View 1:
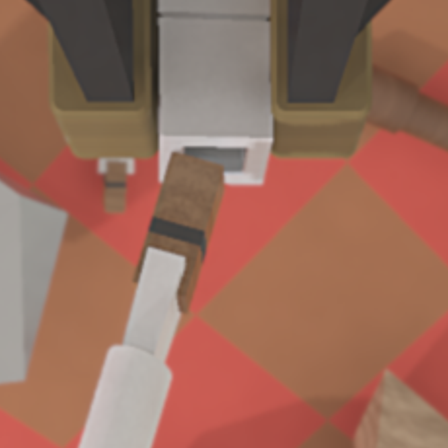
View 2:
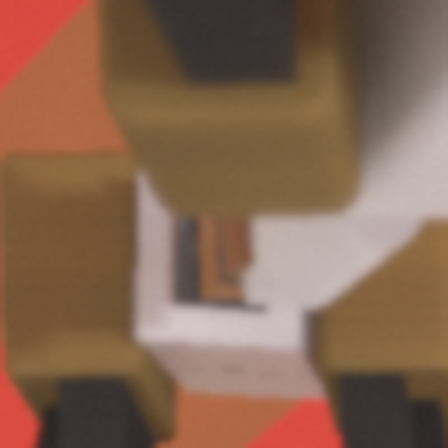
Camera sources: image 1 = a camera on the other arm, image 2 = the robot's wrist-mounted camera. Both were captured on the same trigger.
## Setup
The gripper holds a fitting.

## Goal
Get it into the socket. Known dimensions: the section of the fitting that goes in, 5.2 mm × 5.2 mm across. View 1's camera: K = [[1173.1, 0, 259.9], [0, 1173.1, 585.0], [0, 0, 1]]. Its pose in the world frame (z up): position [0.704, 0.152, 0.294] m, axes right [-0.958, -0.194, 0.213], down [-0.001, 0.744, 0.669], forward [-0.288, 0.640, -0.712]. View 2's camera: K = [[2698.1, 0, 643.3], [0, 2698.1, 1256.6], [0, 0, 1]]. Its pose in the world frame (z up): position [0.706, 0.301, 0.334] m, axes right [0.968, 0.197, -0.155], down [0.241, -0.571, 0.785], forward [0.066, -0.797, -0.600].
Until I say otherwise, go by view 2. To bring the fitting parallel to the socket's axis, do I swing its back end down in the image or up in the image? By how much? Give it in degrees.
0 degrees

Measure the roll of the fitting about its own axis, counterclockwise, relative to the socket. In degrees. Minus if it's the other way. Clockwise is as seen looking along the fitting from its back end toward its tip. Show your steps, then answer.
Across its tip, its midline runs from (238, 215) to (242, 301)
Matched to the socket, that would run from (241, 215) to (239, 301)
So it's rolled about 4° counterclockwise
Answer: 4

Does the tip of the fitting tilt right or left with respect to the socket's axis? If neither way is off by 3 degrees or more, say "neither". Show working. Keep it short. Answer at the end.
Tip at (240, 258)
30 mm back along its center line: (341, 158)
If it were straight, that would be at (170, 147)
The difference has a component of 167.9 px right
At about 19.03 px/mm, that's 167.9 / 19.03 = 8.8 mm
Its back end leans asin(8.8 / 30) = 17° that way, so its tip points left
Answer: Left

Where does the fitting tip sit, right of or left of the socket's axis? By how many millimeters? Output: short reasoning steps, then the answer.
Tip at (240, 258), socket at (219, 258)
Gap along the axis ≈ 0.9 mm
Pushed straight in, it lands at (242, 261)
Its miss has a component of 22.5 px right
Scale that way ≈ 15.76 px/mm
Offset = 22.5 / 15.76 = 1.4 mm
Answer: 1.4 mm right
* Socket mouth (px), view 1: (214, 161)
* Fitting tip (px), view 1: (199, 169)
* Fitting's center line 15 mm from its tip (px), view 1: (155, 315)
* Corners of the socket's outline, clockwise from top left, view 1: (184, 146), (247, 148), (242, 174), (182, 173)
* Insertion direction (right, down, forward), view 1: [-0.02, -1.00, 0.07]
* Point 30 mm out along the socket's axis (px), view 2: (145, 147)
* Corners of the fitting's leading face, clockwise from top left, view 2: (197, 213), (279, 217), (283, 303), (201, 300)
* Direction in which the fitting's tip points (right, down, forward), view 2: [-0.32, -0.17, 0.93]
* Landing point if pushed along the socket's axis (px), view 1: (199, 160)
